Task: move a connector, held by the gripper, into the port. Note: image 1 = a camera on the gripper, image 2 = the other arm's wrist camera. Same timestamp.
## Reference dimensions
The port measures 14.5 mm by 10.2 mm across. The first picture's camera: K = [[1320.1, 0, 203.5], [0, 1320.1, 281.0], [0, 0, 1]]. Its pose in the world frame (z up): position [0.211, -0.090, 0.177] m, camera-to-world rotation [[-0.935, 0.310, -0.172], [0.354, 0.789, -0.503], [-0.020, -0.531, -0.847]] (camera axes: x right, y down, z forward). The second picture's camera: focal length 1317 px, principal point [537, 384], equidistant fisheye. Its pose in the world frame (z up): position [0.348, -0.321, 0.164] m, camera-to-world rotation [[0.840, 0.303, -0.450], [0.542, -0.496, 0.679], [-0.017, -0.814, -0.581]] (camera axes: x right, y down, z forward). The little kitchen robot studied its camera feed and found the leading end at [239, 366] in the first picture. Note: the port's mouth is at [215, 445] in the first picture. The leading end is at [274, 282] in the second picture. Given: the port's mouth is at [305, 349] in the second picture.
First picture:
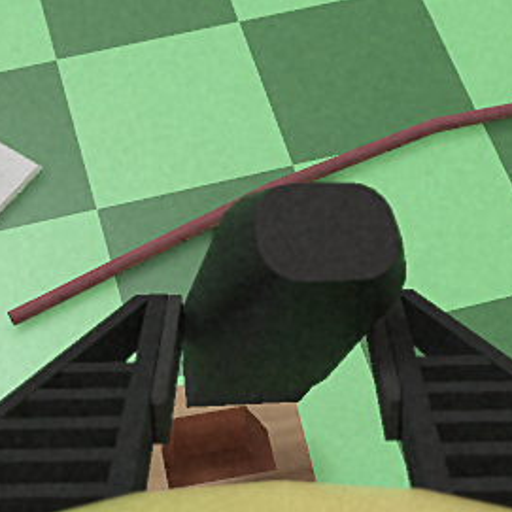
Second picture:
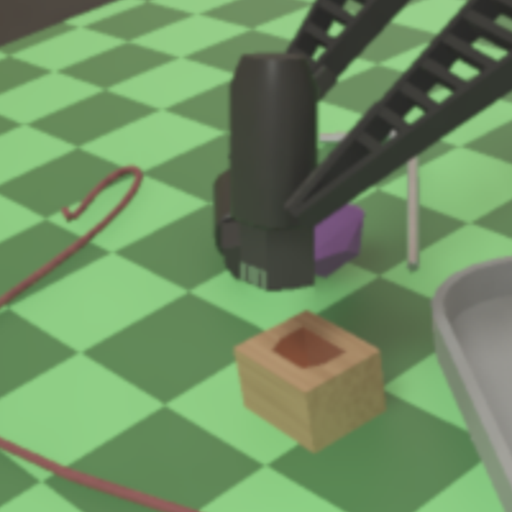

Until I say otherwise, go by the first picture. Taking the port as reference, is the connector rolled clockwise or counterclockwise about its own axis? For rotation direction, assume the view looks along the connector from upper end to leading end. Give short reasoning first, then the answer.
Across its leading end, its midline runs from [182, 369] to [294, 364]
Matched to the port, that would run from [183, 373] to [293, 360]
So it's rolled about 4° clockwise
Final answer: clockwise
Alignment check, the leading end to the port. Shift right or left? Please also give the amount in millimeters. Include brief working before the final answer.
Leading end at [239, 366], port at [215, 445]
Gap along the axis ≈ 15.8 mm
Pushed straight in, it lands at [238, 422]
Its miss has a component of 23.3 px right
Scale that way ≈ 7.41 px/mm
Offset = 23.3 / 7.41 = 3.1 mm
Final answer: 3.1 mm left
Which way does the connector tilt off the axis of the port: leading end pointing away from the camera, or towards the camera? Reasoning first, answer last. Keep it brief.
Leading end at [239, 366]
30 mm back along its center line: [291, 286]
If it were straight, that would be at [239, 232]
The difference has a component of 48.6 px towards the camera
At about 7.97 px/mm, that's 48.6 / 7.97 = 6.1 mm
Its upper end leans asin(6.1 / 30) = 12° that way, so its leading end points away from the camera
Final answer: away
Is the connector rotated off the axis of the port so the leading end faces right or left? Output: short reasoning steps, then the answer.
Leading end at [239, 366]
30 mm back along its center line: [291, 286]
If it were straight, that would be at [239, 232]
The difference has a component of 50.3 px right
At about 9.51 px/mm, that's 50.3 / 9.51 = 5.3 mm
Its upper end leans asin(5.3 / 30) = 10° that way, so its leading end points left
Final answer: left
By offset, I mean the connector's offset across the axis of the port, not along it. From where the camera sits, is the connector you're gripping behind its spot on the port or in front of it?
Behind
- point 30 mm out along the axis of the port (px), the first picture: [212, 334]
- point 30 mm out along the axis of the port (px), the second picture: [288, 220]
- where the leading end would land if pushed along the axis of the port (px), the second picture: [284, 348]
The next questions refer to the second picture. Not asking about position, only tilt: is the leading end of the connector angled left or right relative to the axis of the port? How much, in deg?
7° left
